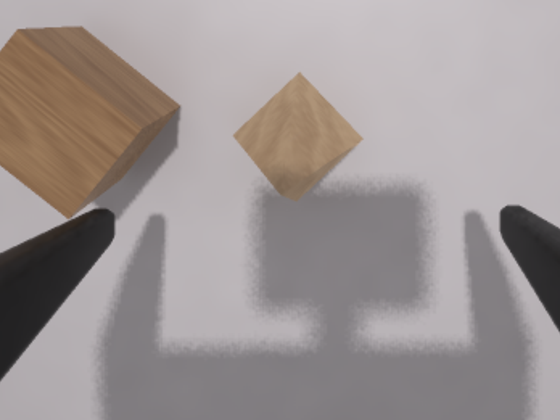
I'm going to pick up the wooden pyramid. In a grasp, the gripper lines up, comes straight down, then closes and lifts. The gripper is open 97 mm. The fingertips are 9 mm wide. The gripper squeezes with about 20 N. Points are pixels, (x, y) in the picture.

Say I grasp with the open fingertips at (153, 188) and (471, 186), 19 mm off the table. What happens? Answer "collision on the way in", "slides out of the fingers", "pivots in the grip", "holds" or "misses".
slides out of the fingers
